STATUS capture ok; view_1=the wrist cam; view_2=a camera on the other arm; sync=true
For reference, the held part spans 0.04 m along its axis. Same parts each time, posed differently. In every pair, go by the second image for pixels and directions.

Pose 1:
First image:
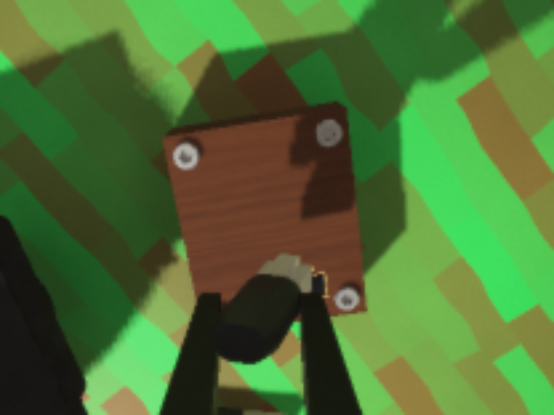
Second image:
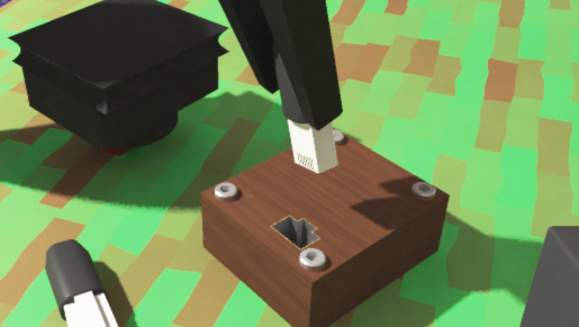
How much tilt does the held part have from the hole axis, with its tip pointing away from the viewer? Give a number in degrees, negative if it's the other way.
-12

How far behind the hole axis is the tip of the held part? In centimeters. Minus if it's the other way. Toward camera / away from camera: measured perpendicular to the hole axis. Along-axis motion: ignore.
1.01

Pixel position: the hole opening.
(295, 232)

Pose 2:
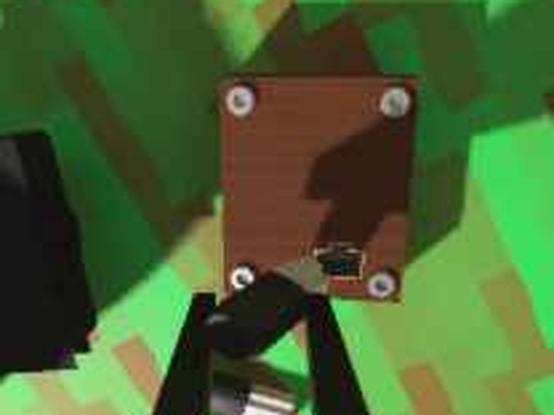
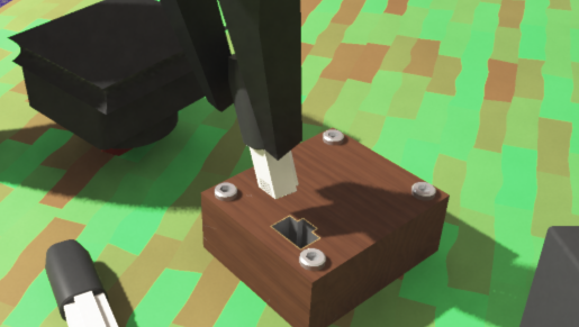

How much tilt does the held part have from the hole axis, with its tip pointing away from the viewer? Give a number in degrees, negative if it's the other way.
-14

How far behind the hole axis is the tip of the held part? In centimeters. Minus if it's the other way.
0.51

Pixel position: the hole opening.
(295, 232)

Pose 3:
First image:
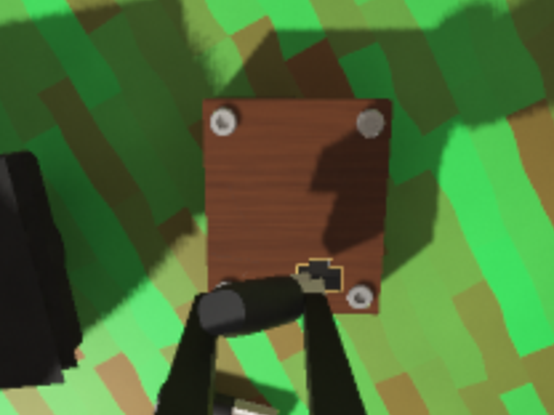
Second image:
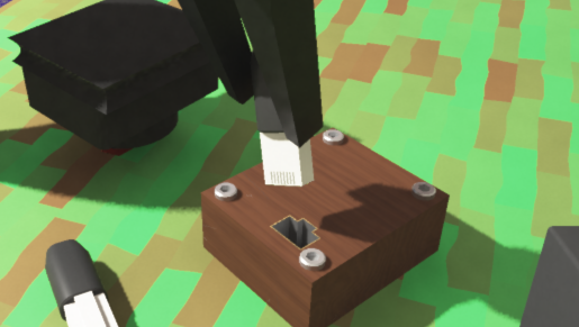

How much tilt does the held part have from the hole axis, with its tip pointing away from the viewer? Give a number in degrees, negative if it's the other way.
-25

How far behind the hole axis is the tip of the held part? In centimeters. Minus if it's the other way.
0.27

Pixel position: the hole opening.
(295, 232)

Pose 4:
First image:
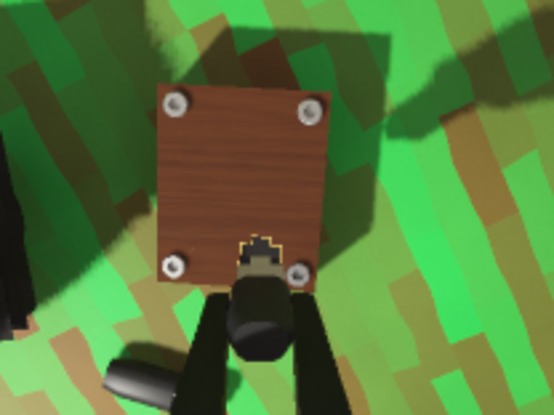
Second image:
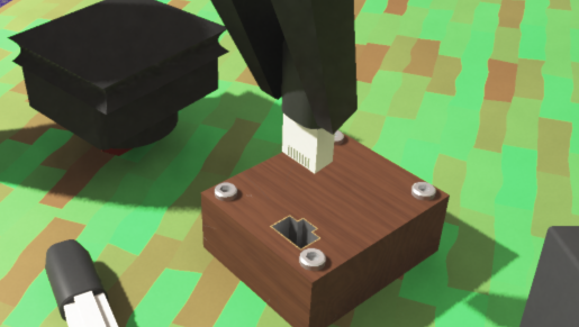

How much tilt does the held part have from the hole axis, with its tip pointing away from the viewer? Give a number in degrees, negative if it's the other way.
7

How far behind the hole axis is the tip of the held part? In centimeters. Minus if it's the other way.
-0.08

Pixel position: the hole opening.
(295, 232)
